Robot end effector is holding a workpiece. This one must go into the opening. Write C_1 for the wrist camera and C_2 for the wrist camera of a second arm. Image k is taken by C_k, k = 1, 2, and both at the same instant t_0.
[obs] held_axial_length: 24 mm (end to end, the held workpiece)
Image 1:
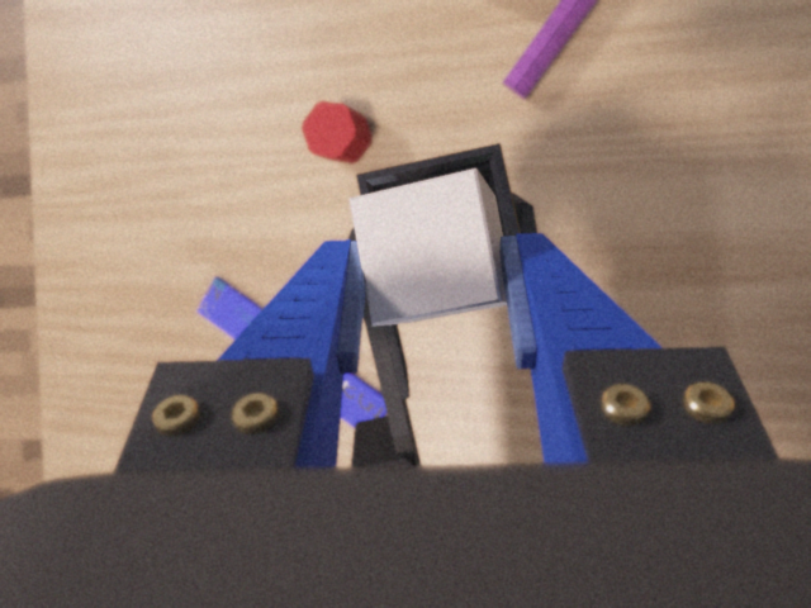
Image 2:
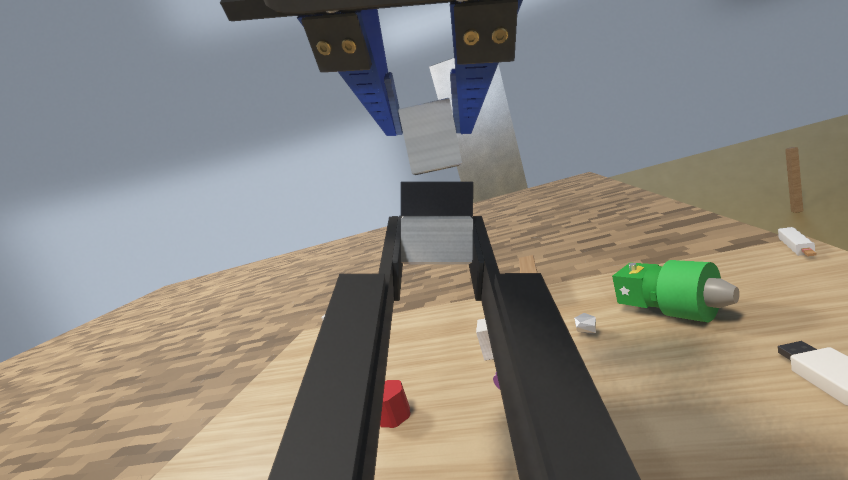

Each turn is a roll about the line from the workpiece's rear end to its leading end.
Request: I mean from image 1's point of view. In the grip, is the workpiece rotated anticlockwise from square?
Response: yes
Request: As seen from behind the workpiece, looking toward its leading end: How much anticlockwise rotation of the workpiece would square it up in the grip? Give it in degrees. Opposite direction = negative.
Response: -9
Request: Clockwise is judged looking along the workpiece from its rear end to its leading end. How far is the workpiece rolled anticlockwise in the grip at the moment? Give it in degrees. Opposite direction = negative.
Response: 9
